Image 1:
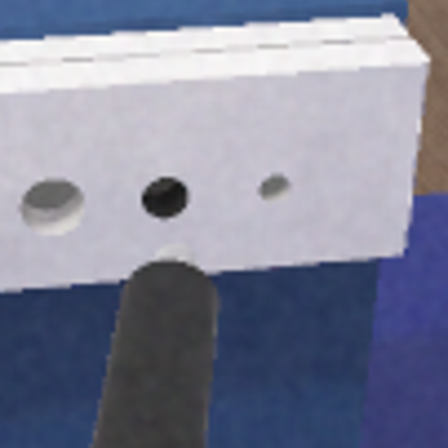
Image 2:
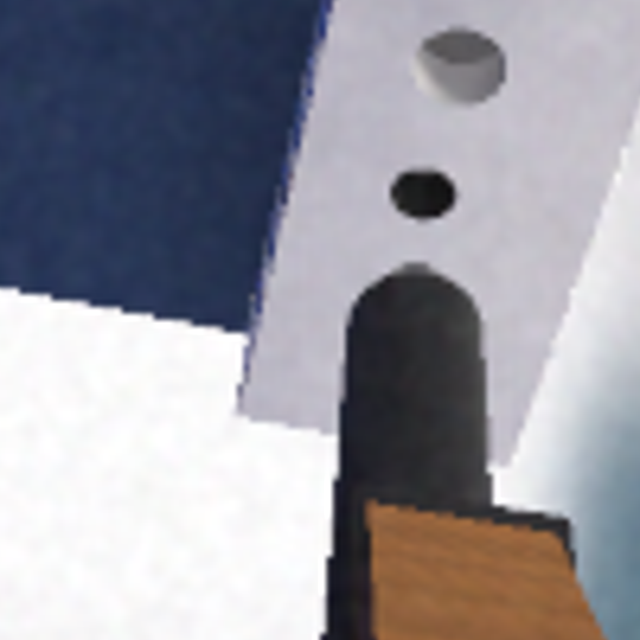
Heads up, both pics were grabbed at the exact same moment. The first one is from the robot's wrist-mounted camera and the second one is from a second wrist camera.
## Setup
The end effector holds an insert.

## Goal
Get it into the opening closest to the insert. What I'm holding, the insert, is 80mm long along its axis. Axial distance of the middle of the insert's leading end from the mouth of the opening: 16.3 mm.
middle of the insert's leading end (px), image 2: x=415, y=288
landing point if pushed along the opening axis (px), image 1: x=155, y=201
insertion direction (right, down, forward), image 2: [0.03, -0.62, 0.78]
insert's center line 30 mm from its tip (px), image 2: x=413, y=453
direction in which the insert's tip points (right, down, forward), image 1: [0.10, -0.56, 0.82]
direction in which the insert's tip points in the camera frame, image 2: [-0.01, -0.40, 0.92]
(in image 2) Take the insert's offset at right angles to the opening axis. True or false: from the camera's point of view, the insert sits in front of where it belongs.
True
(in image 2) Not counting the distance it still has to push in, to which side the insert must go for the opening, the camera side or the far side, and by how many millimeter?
To the far side, 1.5 mm.
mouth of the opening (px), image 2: x=423, y=194
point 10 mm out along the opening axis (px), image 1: x=178, y=233
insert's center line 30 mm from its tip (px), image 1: x=155, y=405
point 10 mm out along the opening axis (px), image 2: x=419, y=257
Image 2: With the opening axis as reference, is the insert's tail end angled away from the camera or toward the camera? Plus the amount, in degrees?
toward, 15 degrees
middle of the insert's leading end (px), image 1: x=176, y=262
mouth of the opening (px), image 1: x=165, y=198
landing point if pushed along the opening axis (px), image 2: x=422, y=183
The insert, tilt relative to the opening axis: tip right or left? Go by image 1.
right
